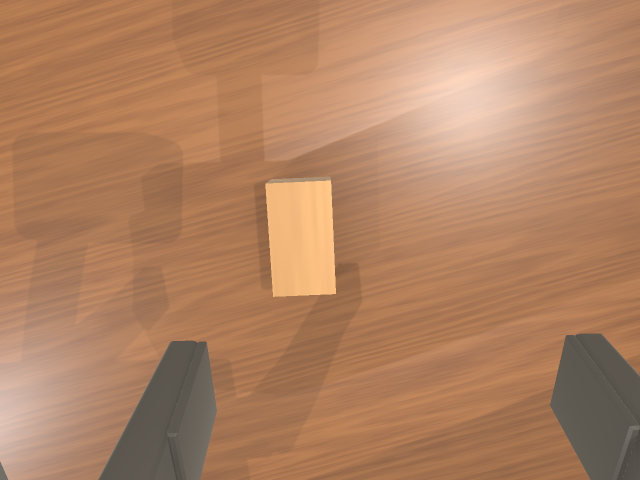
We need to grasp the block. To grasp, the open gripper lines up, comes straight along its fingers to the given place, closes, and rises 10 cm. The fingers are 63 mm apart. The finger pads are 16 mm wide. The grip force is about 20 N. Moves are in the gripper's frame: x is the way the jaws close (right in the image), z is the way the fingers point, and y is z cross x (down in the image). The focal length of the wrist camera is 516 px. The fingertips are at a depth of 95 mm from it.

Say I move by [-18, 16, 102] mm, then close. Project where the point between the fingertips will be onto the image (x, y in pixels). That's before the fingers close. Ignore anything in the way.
[304, 224]

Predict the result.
It's held firmly, and lifts cleanly.
